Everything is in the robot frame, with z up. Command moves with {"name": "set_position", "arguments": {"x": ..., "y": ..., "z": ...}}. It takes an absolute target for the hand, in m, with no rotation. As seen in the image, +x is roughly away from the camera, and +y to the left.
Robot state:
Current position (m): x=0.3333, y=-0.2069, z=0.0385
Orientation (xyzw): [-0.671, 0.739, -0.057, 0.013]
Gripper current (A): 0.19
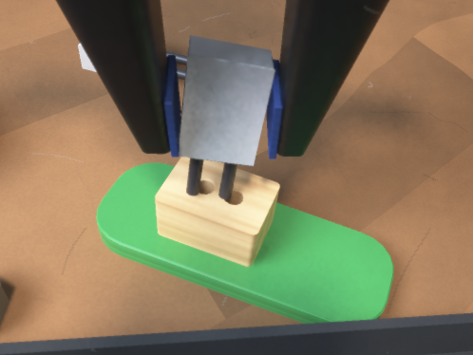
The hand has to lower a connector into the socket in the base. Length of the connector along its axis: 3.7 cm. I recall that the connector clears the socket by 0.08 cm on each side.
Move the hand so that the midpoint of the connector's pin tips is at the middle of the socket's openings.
{"name": "set_position", "arguments": {"x": 0.3348, "y": -0.2097, "z": 0.0377}}
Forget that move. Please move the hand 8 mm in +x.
{"name": "set_position", "arguments": {"x": 0.3413, "y": -0.2069, "z": 0.0385}}
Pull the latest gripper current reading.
0.19 A
